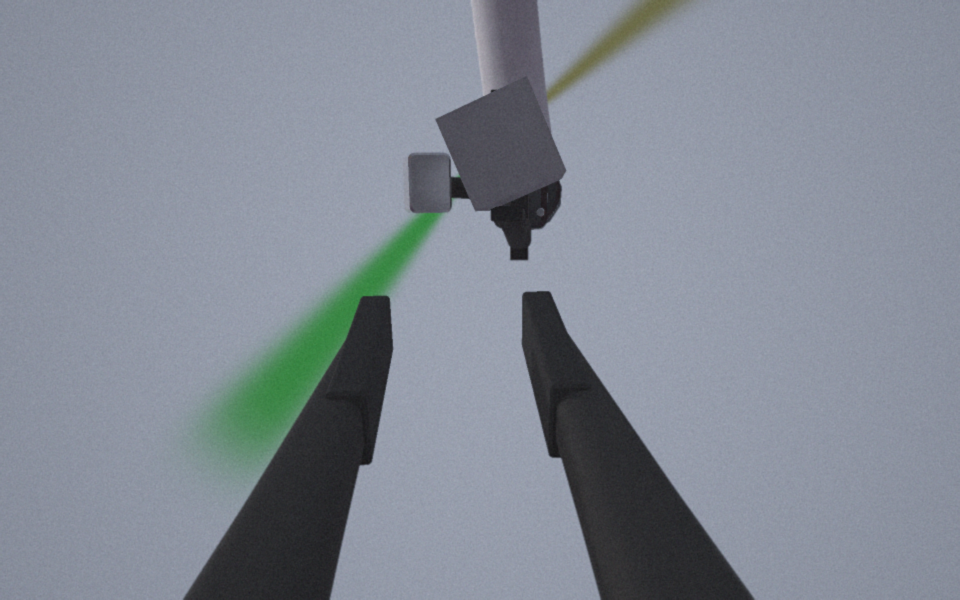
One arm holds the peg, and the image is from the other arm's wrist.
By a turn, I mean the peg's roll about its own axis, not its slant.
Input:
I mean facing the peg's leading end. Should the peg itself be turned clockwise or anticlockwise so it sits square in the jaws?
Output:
clockwise

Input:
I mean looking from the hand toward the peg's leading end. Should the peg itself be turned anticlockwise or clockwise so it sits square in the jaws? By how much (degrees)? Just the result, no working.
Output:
anticlockwise, 23.3 degrees

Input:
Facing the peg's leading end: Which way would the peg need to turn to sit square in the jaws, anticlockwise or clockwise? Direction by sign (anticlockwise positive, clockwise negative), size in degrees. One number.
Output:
-23.3
